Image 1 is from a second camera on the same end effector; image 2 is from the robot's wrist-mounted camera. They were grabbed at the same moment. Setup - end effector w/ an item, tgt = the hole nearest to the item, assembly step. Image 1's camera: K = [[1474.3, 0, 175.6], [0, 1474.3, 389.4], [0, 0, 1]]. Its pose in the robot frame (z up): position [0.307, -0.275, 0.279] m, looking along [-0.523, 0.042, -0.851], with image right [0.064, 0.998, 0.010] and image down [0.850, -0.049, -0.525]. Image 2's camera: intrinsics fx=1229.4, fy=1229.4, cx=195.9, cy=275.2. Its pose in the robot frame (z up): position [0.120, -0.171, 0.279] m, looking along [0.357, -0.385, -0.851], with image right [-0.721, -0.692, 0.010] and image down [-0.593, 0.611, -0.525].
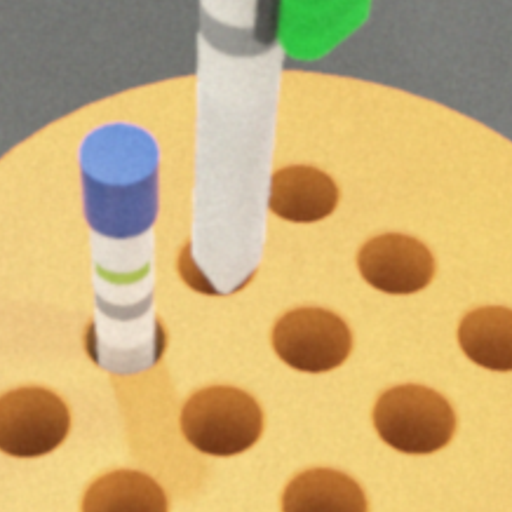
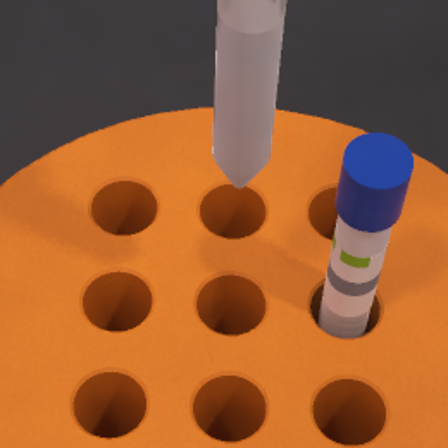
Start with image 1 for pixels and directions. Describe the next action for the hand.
It's lined up and straight, so guide it straight in.
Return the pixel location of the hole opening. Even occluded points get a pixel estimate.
[221, 418]
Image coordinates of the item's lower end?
[225, 286]
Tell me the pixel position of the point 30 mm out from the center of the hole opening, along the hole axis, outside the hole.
[229, 305]
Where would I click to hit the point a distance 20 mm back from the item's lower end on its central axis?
[231, 188]
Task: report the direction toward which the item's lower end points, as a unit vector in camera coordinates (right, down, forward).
[-0.01, 0.53, 0.85]
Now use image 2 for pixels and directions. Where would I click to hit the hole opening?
[231, 303]
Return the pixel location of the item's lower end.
[239, 182]
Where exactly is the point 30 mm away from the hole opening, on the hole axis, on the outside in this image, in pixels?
[237, 209]
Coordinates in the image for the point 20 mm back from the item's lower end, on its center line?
[244, 101]
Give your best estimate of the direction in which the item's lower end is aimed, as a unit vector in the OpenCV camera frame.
[-0.01, 0.52, 0.85]
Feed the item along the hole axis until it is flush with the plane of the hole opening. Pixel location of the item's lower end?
[231, 297]
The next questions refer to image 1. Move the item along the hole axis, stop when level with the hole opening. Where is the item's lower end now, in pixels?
[216, 423]
